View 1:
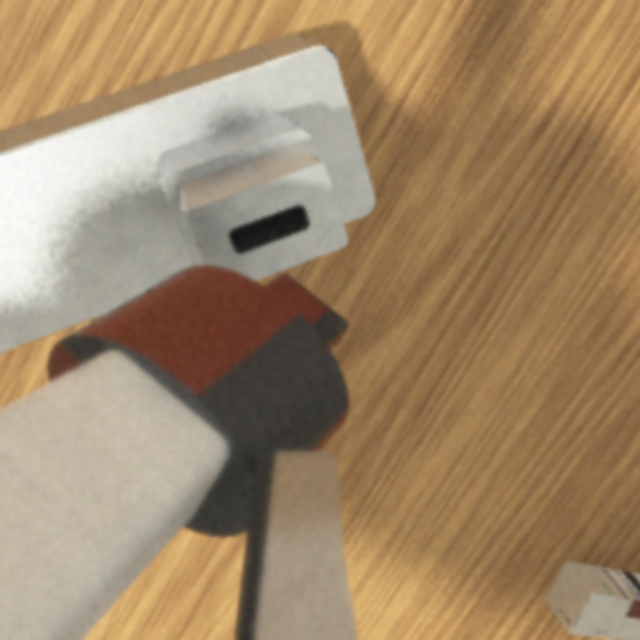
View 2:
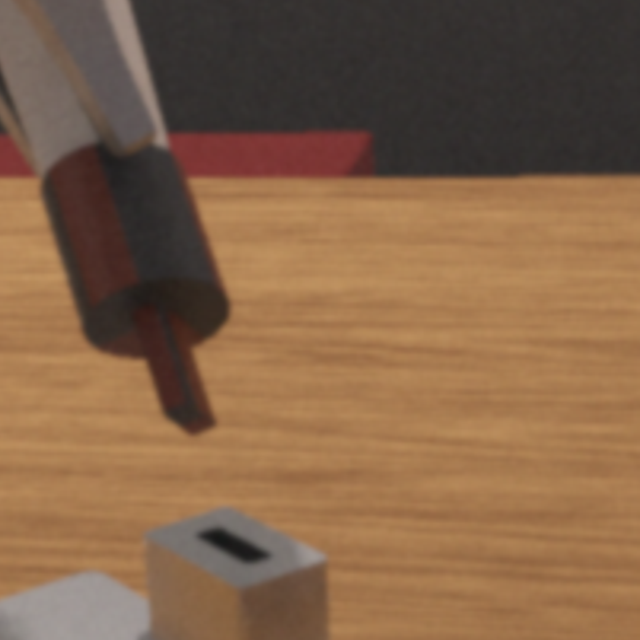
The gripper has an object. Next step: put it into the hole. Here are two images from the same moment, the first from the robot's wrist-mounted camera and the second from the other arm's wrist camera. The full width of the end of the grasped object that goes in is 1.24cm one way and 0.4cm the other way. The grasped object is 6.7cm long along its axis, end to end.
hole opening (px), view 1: (269, 229)
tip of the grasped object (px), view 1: (311, 306)
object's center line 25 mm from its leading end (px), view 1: (207, 390)
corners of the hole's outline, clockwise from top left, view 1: (226, 230), (303, 202), (311, 227), (236, 256)
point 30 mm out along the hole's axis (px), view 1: (315, 301)
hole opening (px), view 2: (233, 545)
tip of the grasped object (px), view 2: (191, 421)
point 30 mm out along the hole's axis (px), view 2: (220, 333)
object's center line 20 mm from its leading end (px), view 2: (146, 286)
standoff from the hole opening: 19.4 mm
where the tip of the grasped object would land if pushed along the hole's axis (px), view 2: (200, 558)
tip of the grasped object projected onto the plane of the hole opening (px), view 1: (283, 260)

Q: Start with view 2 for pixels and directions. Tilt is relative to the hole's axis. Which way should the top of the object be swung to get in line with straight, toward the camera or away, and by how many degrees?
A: Toward the camera, 41°

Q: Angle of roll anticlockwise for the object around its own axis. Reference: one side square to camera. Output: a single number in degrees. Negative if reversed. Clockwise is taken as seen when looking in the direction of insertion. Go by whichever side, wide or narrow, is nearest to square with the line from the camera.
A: -13

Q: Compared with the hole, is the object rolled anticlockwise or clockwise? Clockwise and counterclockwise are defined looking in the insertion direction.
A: clockwise

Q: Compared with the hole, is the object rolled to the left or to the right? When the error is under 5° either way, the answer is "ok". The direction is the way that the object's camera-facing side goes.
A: left

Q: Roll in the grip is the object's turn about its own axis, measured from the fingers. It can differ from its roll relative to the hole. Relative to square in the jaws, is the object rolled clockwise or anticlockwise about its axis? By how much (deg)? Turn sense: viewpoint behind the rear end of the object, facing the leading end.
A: clockwise, 30°

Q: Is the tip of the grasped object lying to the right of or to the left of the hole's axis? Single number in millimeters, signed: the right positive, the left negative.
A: -4.5

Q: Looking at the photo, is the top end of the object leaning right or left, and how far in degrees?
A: Left, 14°

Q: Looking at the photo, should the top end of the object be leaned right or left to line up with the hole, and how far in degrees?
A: Right, 14°

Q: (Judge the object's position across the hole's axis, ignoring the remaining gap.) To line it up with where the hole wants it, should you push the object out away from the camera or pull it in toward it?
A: Push out

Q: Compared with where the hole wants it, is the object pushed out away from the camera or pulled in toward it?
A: Pulled in

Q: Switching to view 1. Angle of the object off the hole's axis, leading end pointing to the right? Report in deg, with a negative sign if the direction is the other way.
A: 42
